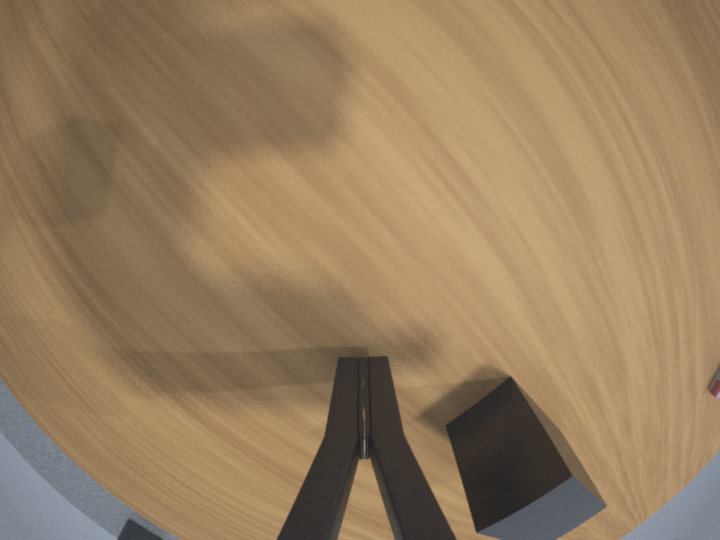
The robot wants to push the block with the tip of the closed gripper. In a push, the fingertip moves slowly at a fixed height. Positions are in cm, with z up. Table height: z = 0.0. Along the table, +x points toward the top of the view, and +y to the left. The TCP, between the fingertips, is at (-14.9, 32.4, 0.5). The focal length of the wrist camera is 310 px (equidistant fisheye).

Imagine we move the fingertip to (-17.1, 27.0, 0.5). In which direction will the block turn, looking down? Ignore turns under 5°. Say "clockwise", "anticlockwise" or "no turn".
clockwise

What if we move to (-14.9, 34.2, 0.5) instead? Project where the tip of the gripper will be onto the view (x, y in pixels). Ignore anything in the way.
(310, 370)

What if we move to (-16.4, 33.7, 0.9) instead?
(326, 411)
